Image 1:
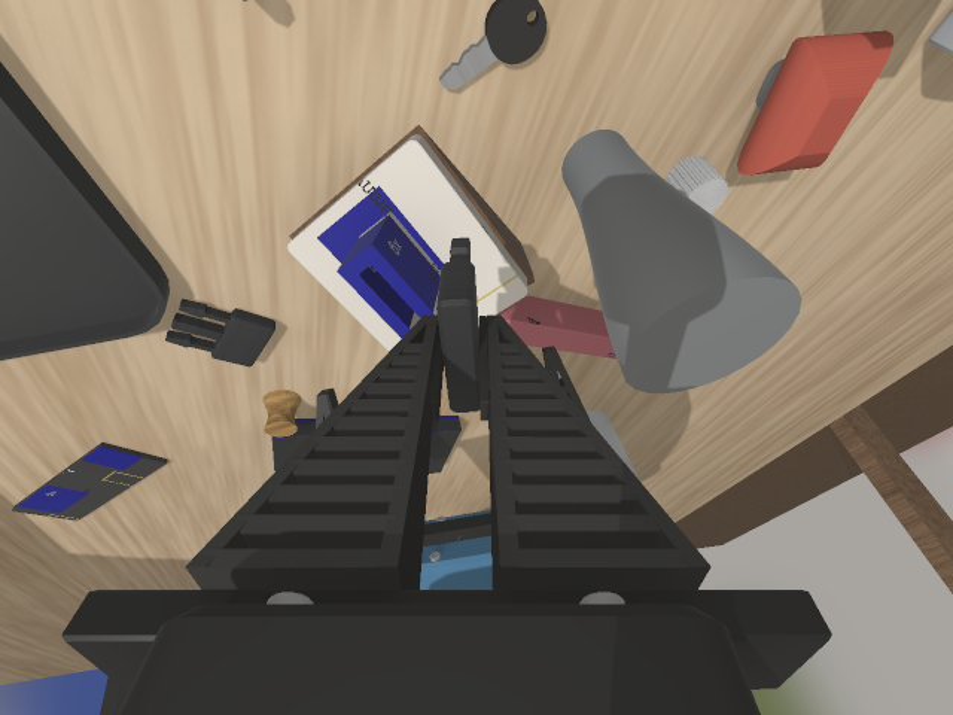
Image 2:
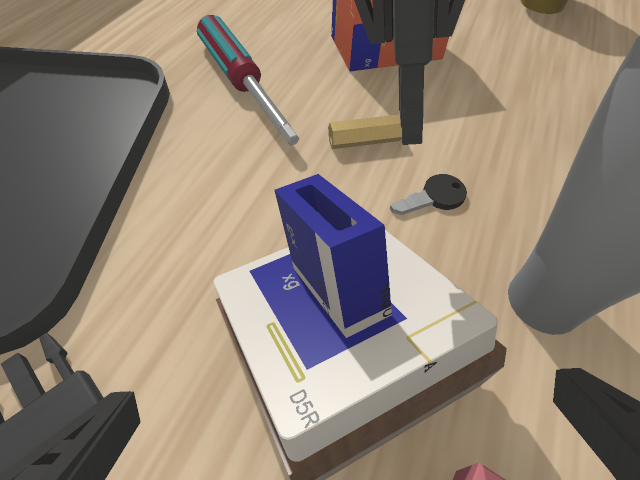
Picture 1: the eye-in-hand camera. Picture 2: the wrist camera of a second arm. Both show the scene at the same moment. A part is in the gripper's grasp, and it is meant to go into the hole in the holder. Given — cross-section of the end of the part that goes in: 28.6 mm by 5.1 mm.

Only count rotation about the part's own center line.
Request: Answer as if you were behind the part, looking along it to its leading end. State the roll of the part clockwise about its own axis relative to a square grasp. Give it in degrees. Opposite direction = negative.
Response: -4

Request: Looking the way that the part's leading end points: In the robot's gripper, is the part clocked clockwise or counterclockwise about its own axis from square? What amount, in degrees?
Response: 4° counterclockwise
